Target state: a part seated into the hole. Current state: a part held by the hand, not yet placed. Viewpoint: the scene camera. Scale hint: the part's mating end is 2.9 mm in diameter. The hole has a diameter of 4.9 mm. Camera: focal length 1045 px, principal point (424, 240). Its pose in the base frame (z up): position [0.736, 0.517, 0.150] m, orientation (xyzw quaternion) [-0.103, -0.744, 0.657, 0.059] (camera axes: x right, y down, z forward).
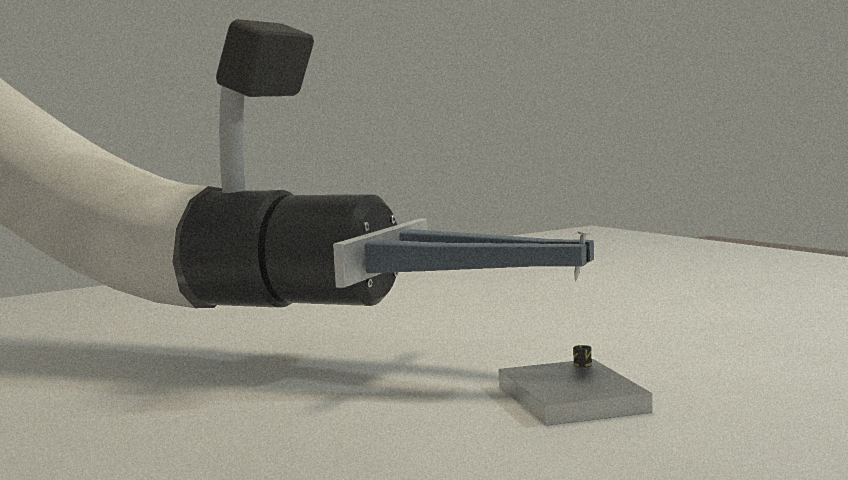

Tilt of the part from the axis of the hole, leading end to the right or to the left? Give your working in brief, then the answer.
Leading end at (575, 281)
20 mm back along its center line: (581, 244)
If it were straight, that would be at (574, 243)
The difference has a component of 7.4 px to the right
At about 1.96 px/mm, that's 7.4 / 1.96 = 3.8 mm
Its top leans asin(3.8 / 20) = 11° that way, so its leading end points to the left
Answer: Left
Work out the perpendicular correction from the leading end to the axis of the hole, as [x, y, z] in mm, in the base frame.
[-4.2, -3.7, 0.0]
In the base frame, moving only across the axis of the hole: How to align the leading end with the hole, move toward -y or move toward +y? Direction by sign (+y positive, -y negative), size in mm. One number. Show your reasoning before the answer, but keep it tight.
Move to the right ≈ 2.6 mm, along [-0.93, 0.36, 0.00]
Move away from the viewer ≈ 5.0 mm, along [-0.36, -0.93, 0.00]
y: 2.6 × 0.36 + 5.0 × -0.93 = -3.7 mm
Answer: -3.7
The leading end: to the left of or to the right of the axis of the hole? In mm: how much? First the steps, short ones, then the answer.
Leading end at (575, 281), hole at (582, 346)
Gap along the axis ≈ 35.8 mm
Pushed straight in, it lands at (577, 349)
Its miss has a component of 5.0 px to the left
Scale that way ≈ 1.93 px/mm
Offset = 5.0 / 1.93 = 2.6 mm
Answer: Left, 2.6 mm
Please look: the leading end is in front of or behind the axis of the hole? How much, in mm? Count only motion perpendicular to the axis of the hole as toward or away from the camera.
Can't tell exactly from this view: probably between 11.0 mm in front and 1.0 mm in front. I'd look again from closer, or from another side.
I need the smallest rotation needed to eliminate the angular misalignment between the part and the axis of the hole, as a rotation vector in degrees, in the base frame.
[6, 9, 0]
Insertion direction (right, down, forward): [0.05, 0.99, 0.13]
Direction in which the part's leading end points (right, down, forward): [-0.14, 0.97, 0.19]
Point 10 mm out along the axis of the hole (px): (581, 328)
